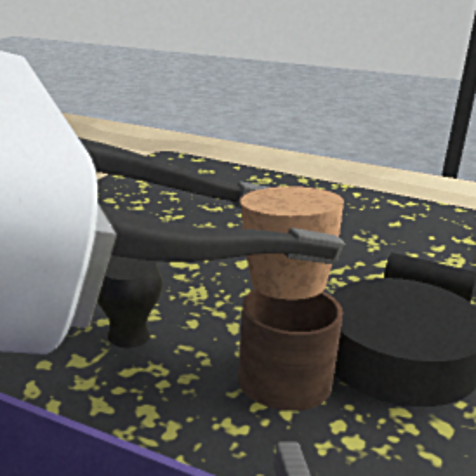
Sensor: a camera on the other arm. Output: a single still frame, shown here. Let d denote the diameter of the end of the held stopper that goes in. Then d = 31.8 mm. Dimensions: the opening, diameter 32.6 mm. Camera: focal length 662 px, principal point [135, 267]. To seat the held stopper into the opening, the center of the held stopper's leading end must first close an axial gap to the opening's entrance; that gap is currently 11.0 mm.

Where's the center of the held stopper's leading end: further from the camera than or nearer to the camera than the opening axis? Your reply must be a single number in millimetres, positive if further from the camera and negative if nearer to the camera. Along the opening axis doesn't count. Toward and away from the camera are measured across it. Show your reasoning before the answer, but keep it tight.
Lower end at [288, 284], opening at [291, 307]
Gap along the axis ≈ 11.0 mm
Pushed straight in, it lands at [285, 310]
Its miss has a component of 4.1 px nearer to the camera
Scale that way ≈ 1.42 px/mm
Offset = 4.1 / 1.42 = 2.9 mm
Final answer: -2.9
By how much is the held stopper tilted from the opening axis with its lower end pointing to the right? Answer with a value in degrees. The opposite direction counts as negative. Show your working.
Lower end at [288, 284]
30 mm back along its center line: [291, 202]
If it were straight, that would be at [296, 205]
The difference has a component of 5.2 px to the left
At about 3.06 px/mm, that's 5.2 / 3.06 = 1.7 mm
Its tail end leans asin(1.7 / 30) = 3° that way, so its lower end points to the right
Final answer: 3
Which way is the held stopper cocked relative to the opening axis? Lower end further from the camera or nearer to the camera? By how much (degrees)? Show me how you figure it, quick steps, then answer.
Lower end at [288, 284]
30 mm back along its center line: [291, 202]
If it were straight, that would be at [296, 205]
The difference has a component of 3.1 px further from the camera
At about 1.14 px/mm, that's 3.1 / 1.14 = 2.7 mm
Its tail end leans asin(2.7 / 30) = 5° that way, so its lower end points nearer to the camera
Final answer: Nearer, 5 deg
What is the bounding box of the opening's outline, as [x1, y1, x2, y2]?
[246, 285, 337, 331]
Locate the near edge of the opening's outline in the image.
[289, 331]
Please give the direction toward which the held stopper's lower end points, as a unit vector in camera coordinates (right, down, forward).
[0.05, 0.92, 0.38]
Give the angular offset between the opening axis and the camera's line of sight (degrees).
59 deg
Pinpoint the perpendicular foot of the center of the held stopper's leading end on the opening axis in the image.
[294, 281]
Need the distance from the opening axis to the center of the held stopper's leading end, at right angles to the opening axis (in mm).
3.5 mm
